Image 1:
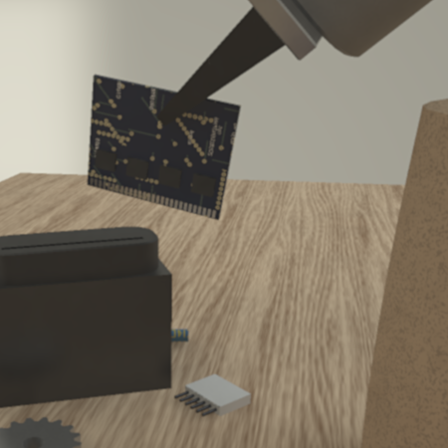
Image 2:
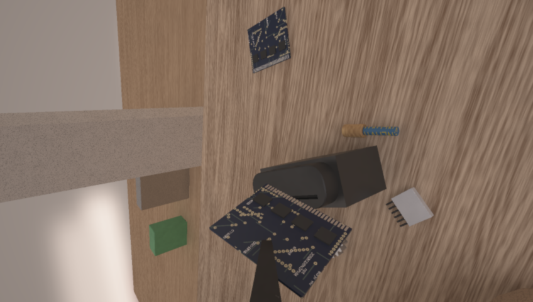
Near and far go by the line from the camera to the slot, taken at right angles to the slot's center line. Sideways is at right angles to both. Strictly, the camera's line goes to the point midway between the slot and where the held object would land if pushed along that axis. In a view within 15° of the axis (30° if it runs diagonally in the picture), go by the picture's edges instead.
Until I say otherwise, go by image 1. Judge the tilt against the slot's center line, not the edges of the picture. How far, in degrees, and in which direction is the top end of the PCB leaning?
5° to the right

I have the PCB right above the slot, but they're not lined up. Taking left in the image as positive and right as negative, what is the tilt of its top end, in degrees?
-5°

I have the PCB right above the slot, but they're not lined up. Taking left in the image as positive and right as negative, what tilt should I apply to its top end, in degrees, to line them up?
5°

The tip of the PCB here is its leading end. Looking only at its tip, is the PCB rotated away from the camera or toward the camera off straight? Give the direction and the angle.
Away from the camera, 16°

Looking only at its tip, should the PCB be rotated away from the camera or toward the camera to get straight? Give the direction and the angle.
Toward the camera, 16°

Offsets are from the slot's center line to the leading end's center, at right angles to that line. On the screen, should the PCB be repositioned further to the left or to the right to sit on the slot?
It should be repositioned further to the left.

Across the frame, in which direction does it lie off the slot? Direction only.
right

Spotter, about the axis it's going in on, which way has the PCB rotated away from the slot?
Clockwise

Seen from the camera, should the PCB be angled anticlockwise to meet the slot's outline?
Yes

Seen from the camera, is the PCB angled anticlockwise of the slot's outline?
No

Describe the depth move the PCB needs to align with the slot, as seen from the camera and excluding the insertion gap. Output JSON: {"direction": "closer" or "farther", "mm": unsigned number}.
{"direction": "closer", "mm": 4.9}

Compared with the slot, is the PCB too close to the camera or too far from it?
Too far

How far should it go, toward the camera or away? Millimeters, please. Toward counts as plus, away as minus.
+4.9 mm
